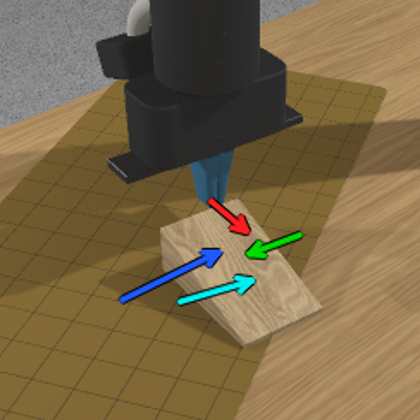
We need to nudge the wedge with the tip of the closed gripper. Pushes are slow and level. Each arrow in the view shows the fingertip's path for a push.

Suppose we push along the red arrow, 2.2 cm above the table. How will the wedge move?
It slides, and turns clockwise by about 20° (seen from above).
